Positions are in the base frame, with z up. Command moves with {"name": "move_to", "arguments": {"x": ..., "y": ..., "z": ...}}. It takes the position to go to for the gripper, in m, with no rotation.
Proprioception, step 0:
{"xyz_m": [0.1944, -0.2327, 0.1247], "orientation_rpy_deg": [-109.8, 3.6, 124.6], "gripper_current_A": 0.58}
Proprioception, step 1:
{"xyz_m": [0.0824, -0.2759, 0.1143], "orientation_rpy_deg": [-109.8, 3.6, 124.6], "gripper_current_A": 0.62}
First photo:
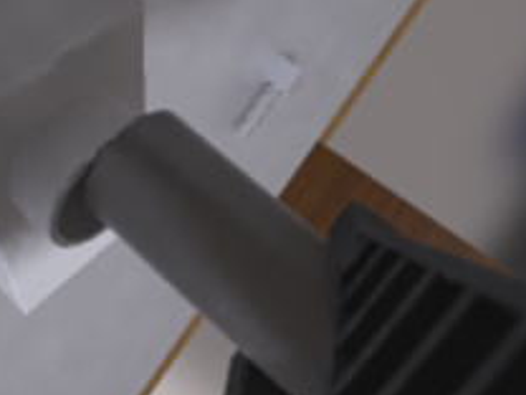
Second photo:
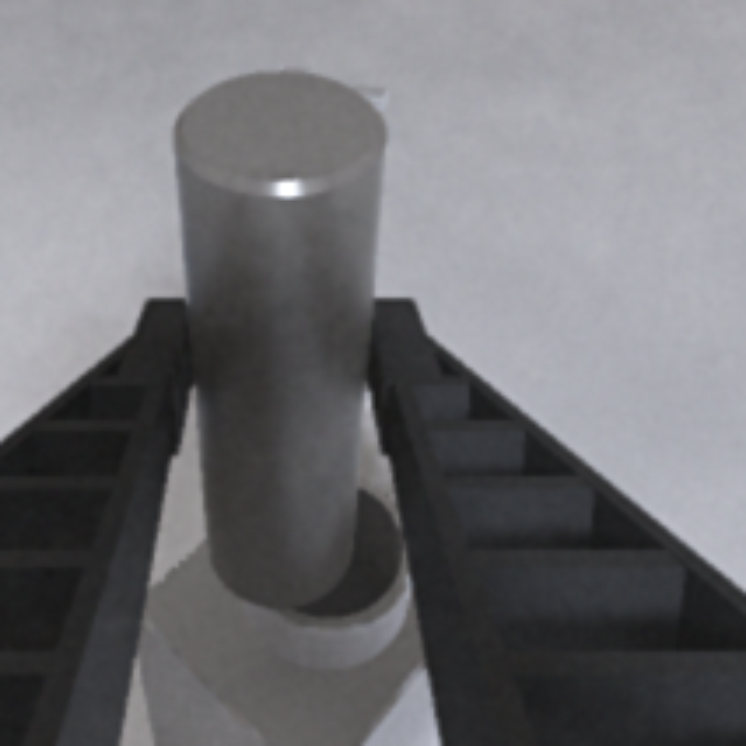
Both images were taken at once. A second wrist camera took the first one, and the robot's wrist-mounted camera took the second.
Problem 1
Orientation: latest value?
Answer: [-109.8, 3.6, 124.6]
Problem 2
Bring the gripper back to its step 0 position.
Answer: {"name": "move_to", "arguments": {"x": 0.1944, "y": -0.2327, "z": 0.1247}}
